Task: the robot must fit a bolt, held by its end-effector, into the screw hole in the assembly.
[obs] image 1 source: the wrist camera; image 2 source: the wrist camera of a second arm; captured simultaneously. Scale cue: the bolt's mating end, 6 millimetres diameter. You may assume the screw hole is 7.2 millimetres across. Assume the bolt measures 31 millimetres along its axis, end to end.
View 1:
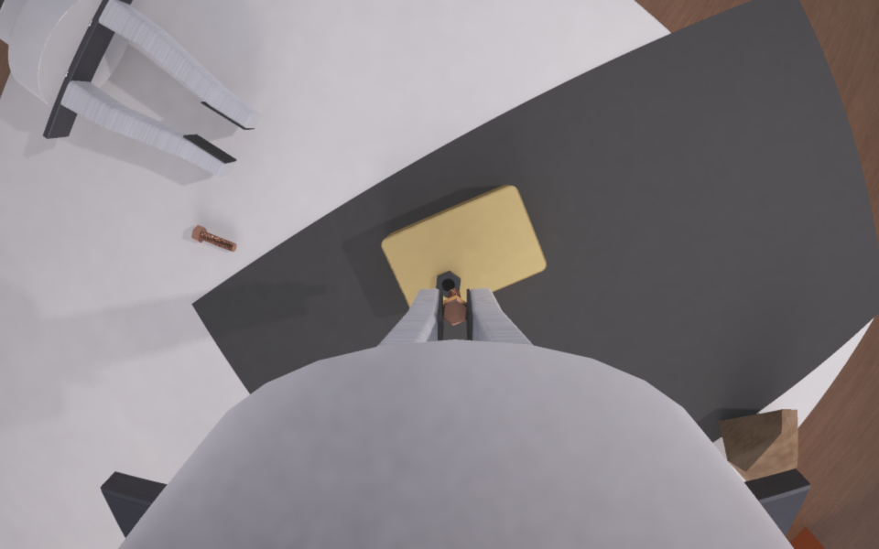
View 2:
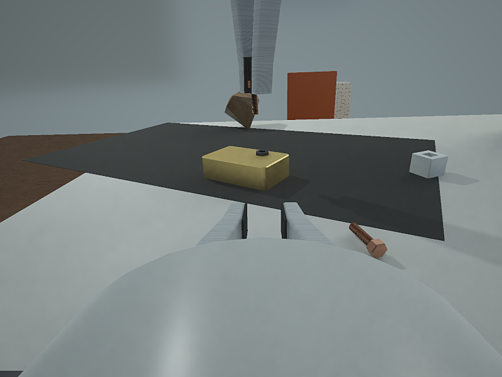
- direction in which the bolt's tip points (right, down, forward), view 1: [0.02, -0.17, 0.99]
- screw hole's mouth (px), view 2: [262, 151]
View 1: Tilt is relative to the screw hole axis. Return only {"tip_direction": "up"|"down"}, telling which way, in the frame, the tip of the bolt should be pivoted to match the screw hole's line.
{"tip_direction": "up"}
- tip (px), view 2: [255, 114]
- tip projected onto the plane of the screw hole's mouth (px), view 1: [453, 276]
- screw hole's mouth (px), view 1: [448, 285]
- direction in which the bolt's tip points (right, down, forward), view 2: [0.09, 0.90, 0.42]
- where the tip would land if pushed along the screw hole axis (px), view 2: [256, 151]
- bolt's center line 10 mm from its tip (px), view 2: [254, 103]
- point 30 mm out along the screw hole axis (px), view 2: [261, 121]
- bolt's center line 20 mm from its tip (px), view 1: [454, 305]
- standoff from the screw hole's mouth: 37.2 mm
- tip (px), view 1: [454, 295]
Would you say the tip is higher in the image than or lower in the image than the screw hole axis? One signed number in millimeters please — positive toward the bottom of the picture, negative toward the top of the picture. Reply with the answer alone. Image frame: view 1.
-4.7
